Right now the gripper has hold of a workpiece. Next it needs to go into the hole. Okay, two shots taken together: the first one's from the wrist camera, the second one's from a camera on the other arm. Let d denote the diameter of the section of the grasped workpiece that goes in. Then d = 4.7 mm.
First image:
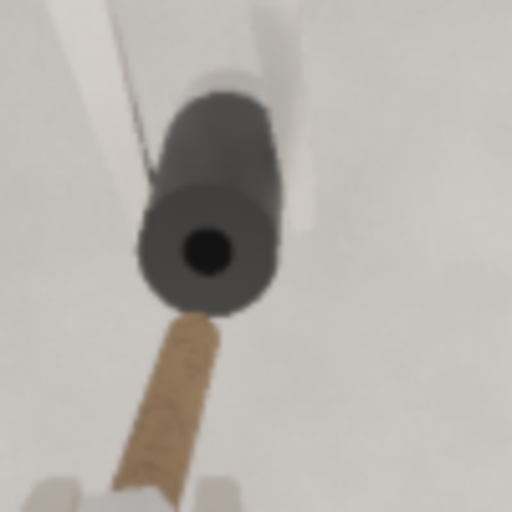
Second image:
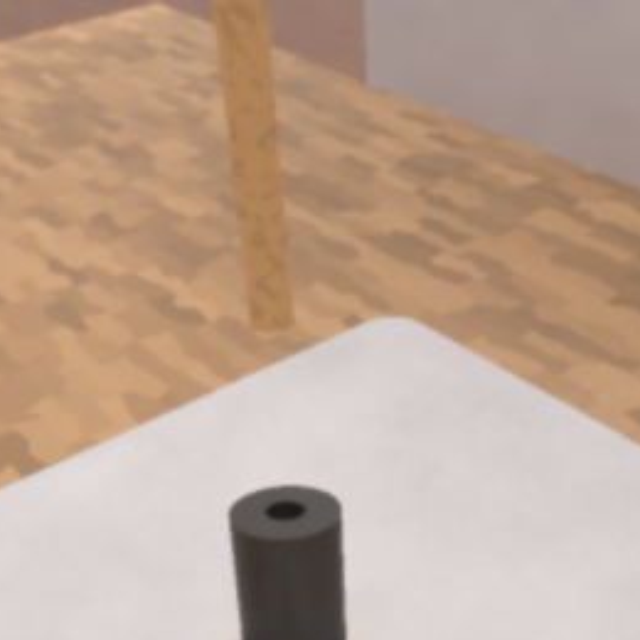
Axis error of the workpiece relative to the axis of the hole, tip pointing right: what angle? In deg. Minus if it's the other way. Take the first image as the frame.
1.8

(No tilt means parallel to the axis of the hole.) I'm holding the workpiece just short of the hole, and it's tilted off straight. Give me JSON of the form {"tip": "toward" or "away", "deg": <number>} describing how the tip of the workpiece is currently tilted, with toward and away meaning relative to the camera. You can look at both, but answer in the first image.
{"tip": "away", "deg": 7.2}

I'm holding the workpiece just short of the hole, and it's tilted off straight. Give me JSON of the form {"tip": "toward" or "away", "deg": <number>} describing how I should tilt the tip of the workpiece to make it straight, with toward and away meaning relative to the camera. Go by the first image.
{"tip": "toward", "deg": 7.2}
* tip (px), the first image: (192, 339)
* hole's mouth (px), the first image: (207, 251)
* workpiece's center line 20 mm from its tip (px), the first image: (173, 403)
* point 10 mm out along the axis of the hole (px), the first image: (201, 287)
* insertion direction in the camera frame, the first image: [0.04, -0.41, 0.91]
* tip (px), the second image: (272, 322)
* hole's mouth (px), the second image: (285, 510)
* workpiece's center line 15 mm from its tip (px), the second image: (257, 176)
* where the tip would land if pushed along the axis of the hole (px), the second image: (285, 510)
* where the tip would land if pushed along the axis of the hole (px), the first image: (207, 251)

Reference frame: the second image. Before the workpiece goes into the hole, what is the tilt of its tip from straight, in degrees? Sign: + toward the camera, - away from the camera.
-7.2°

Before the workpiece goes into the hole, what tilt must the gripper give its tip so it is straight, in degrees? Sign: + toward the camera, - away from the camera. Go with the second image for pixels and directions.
+7.2°
